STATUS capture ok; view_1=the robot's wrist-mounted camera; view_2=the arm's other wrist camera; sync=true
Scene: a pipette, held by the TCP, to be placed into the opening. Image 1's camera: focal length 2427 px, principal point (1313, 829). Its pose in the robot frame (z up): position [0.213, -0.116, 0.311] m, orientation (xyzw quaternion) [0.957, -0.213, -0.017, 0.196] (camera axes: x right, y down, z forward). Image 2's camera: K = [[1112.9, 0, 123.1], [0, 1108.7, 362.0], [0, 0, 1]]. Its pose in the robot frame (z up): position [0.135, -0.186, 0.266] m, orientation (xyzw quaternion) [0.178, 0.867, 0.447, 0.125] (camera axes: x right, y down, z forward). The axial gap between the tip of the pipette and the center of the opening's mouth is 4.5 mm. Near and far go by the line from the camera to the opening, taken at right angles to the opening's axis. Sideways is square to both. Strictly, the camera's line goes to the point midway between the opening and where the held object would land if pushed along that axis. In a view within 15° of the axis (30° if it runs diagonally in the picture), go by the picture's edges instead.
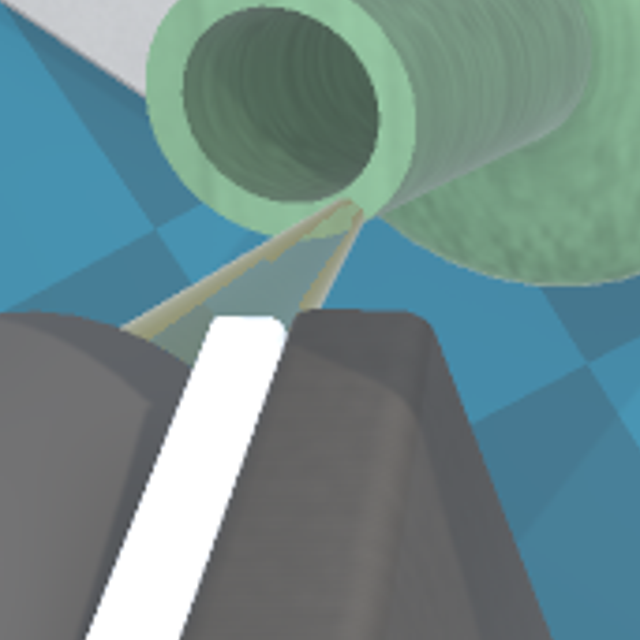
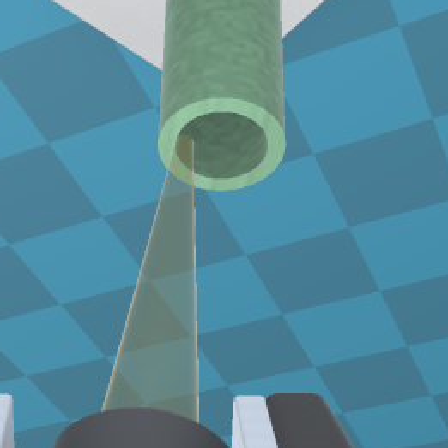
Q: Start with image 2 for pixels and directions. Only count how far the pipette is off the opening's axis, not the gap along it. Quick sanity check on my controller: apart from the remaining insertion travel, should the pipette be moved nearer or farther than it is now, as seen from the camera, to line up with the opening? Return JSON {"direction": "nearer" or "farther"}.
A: {"direction": "farther"}
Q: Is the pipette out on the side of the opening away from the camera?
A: No
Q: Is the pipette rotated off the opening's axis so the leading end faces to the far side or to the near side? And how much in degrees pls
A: Far side, 6.4 deg
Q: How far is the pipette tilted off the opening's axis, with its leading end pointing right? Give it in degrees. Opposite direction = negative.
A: +2.9
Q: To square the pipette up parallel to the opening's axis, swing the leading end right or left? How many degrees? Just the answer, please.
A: Left, 2.9 deg
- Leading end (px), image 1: (347, 215)
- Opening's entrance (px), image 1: (281, 106)
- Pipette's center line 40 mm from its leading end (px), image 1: (75, 504)
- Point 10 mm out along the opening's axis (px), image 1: (208, 129)
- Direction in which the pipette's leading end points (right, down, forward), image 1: [-0.10, -0.48, 0.87]
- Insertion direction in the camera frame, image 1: [-0.05, -0.38, 0.92]
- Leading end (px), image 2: (184, 141)
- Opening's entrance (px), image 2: (221, 146)
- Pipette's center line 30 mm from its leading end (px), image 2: (156, 367)
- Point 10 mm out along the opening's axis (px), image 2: (220, 216)
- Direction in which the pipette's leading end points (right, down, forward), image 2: [0.11, -0.75, 0.65]
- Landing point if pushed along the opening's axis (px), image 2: (185, 110)
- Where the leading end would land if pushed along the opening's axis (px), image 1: (374, 202)
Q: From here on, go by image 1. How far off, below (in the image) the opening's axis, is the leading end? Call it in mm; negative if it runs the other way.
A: +5.9
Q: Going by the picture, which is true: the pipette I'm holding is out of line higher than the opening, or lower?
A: lower
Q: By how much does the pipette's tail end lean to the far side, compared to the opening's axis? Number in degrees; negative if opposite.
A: -0.8
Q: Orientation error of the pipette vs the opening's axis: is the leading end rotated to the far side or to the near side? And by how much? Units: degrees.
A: Far side, 0.8 deg
